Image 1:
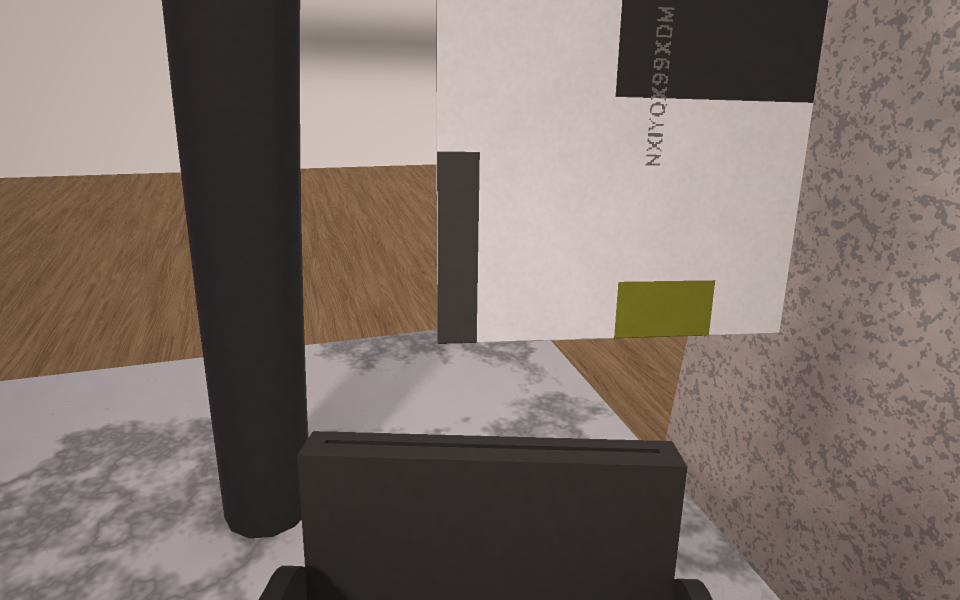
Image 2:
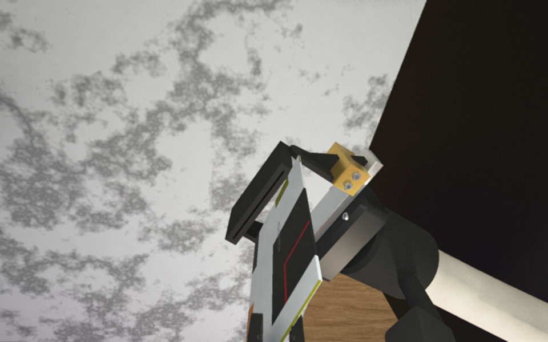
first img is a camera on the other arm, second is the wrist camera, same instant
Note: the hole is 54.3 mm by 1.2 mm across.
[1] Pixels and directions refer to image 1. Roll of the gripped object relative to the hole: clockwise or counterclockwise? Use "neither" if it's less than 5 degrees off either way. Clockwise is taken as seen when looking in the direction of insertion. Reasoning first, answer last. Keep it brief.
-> Across its tip, its midline runs from (446, 343) to (769, 333)
Matched to the hole, that would run from (446, 333) to (784, 342)
So it's rolled about 10° counterclockwise
So: Counterclockwise
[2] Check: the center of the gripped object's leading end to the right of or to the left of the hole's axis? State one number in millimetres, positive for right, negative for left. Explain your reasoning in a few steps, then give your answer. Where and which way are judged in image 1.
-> Tip at (614, 337), hole at (491, 446)
Gap along the axis ≈ 19.2 mm
Pushed straight in, it lands at (605, 451)
Its miss has a component of 114.9 px right
Scale that way ≈ 6.25 px/mm
Offset = 114.9 / 6.25 = 18.4 mm
So: 18.4
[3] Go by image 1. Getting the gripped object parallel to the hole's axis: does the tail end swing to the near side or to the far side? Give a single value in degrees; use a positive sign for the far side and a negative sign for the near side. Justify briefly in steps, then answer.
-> If it were straight, the gripped object would be seen about 72° from end-on
It's seen about 73° from end-on
Its tail end leans 73 - 72 = 1° to the far side, so its tip points to the near side
So: -1
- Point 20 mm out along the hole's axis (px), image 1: (493, 328)
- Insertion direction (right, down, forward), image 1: [-0.02, 0.97, 0.26]
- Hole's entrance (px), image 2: (257, 206)
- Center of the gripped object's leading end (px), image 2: (276, 200)
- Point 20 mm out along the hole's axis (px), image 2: (255, 225)
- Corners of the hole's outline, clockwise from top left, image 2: (281, 172), (283, 173), (234, 238), (233, 237)
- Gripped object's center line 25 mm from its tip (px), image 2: (276, 227)
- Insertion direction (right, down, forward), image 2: [0.00, -0.41, 0.91]
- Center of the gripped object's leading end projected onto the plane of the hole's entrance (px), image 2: (276, 183)
